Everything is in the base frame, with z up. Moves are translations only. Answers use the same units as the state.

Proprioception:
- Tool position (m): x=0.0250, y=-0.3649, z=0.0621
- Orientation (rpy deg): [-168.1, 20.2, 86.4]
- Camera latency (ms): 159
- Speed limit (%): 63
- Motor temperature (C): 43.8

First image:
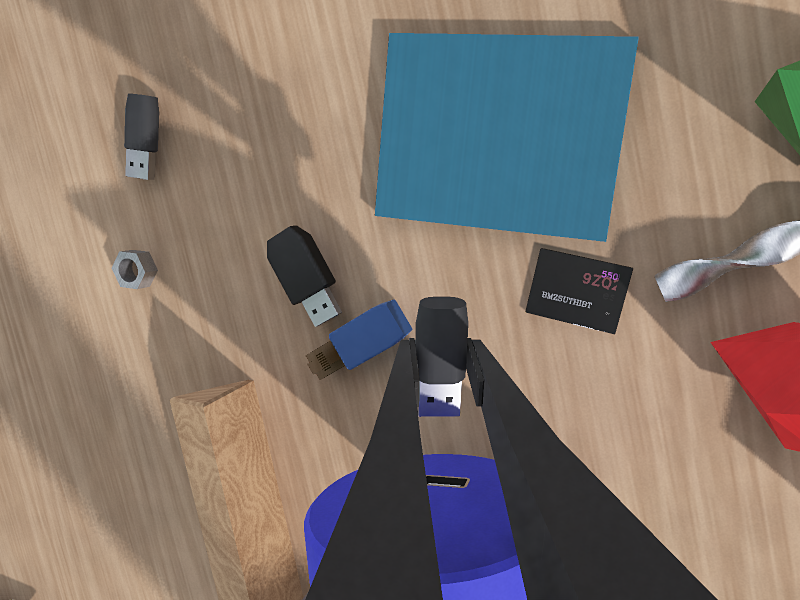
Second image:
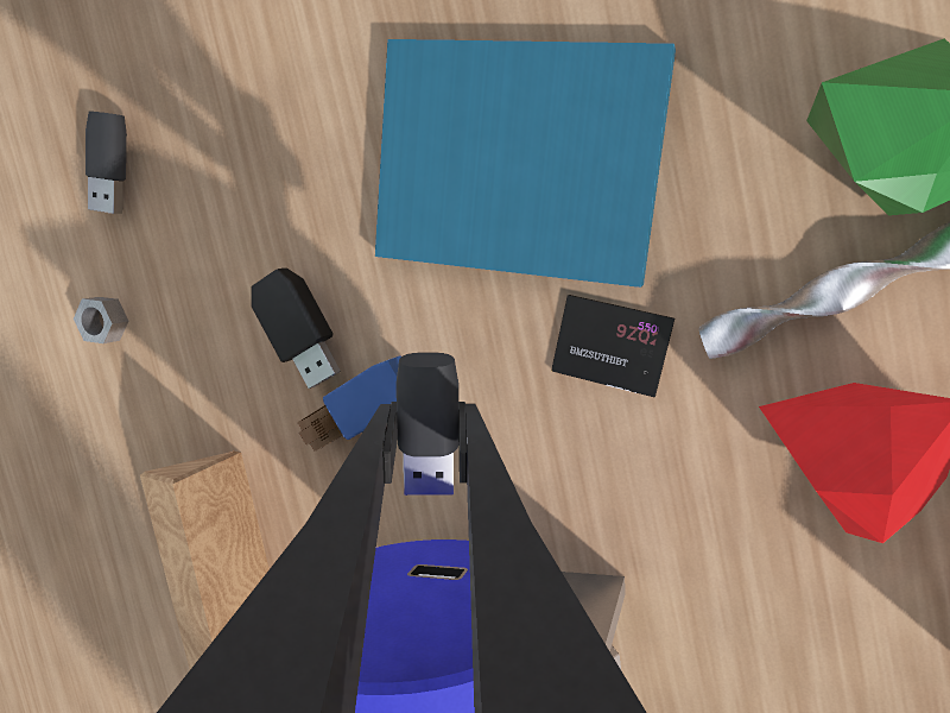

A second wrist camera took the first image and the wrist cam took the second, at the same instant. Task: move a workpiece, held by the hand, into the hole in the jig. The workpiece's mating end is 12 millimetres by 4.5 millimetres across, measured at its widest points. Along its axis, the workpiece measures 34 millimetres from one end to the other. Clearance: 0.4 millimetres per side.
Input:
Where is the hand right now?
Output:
x=0.0250, y=-0.3649, z=0.0621

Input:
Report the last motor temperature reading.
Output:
43.8 C

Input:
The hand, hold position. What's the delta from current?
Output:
x=0.0000, y=0.0000, z=0.0000
